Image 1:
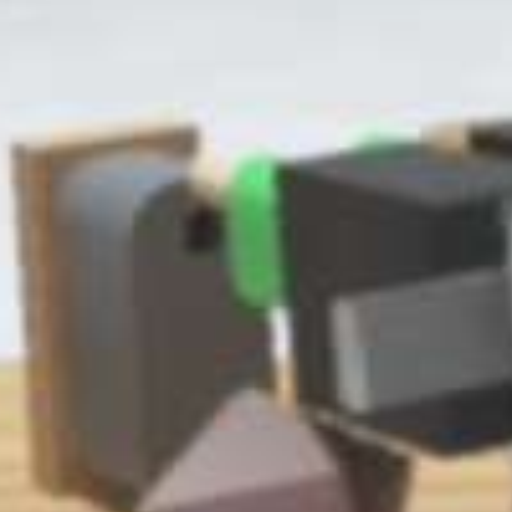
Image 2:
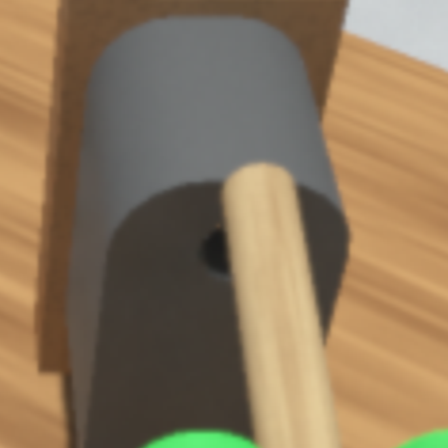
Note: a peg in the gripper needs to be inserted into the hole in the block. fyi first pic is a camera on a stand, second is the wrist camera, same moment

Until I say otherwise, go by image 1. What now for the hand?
Shift the peg 9 mm toward the bottom of the picture and 4 mm further from the camera. Then slide it straight in.
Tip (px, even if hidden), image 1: [206, 175]
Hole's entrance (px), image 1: [204, 233]
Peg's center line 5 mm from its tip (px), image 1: [218, 180]
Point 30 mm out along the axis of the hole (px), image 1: [288, 261]
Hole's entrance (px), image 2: [237, 251]
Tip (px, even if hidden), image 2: [257, 186]
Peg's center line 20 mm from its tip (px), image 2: [279, 324]
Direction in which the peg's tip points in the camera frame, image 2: [0.02, -0.75, 0.66]
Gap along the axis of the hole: 1 mm
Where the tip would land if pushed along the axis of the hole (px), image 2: [255, 179]
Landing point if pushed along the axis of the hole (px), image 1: [202, 174]
